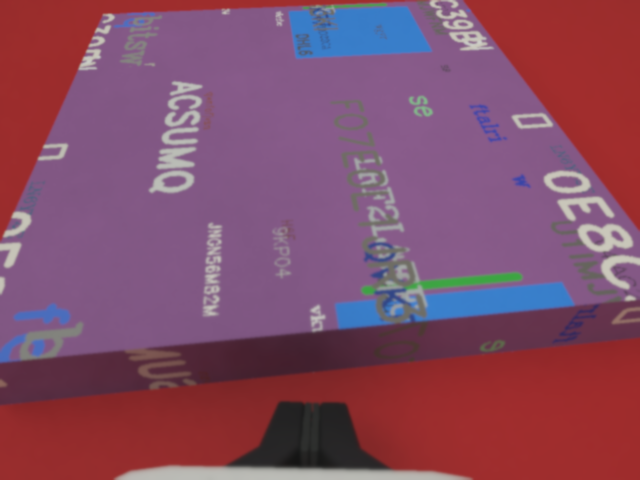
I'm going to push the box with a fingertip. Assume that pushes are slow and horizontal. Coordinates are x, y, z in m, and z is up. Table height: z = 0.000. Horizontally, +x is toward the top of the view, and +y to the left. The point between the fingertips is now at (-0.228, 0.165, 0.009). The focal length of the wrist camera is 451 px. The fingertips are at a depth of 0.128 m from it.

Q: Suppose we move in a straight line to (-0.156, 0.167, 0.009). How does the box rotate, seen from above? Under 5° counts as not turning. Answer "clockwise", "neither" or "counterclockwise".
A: neither

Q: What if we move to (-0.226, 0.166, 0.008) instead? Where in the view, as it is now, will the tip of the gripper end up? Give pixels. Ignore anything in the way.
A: (305, 411)

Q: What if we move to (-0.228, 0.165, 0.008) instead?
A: (312, 419)

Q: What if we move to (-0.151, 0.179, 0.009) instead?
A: (277, 219)

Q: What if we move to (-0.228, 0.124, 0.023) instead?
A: (465, 400)
